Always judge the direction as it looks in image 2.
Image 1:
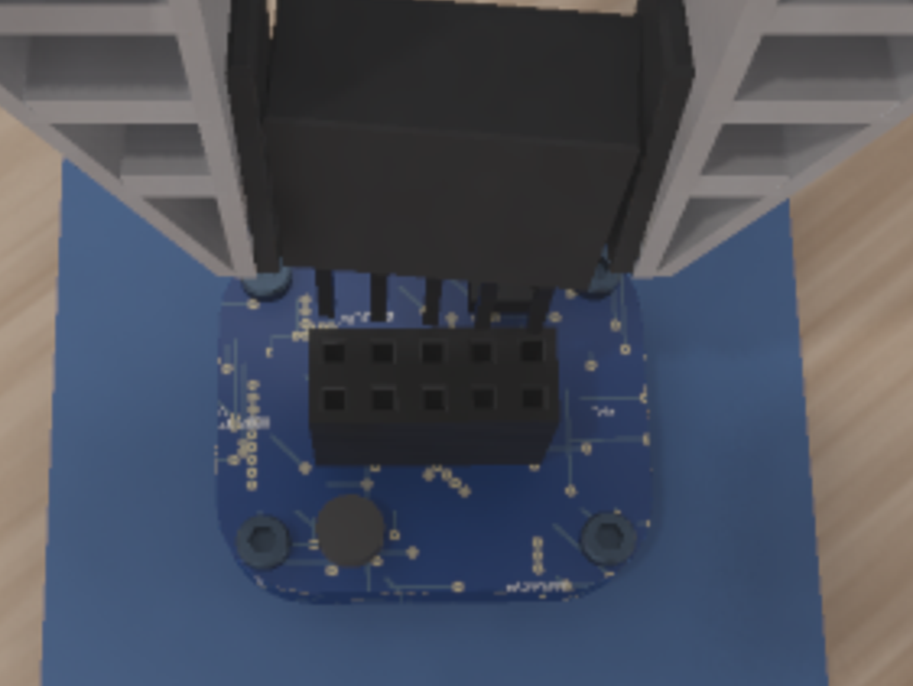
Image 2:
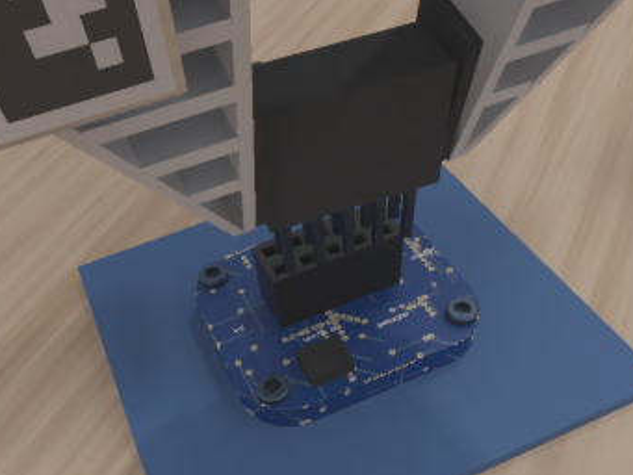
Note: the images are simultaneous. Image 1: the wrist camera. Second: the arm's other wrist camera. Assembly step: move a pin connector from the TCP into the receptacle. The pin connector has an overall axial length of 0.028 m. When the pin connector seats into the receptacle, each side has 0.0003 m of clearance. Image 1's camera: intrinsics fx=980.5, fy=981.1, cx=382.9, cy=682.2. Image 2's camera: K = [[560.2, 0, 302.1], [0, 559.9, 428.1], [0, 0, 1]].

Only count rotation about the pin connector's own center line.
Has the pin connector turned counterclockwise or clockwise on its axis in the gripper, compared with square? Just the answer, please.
clockwise
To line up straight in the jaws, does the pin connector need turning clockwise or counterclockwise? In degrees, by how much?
counterclockwise, 5 deg
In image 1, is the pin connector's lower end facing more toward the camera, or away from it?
away
